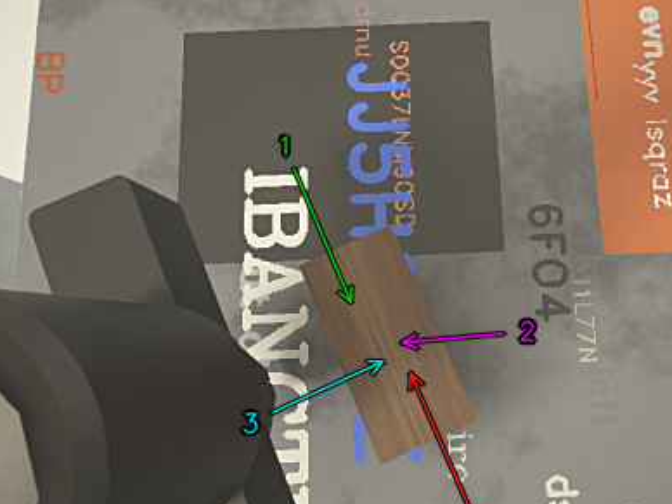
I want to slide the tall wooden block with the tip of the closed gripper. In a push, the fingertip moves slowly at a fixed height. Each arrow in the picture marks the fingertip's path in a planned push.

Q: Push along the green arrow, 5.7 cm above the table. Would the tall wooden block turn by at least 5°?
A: Yes
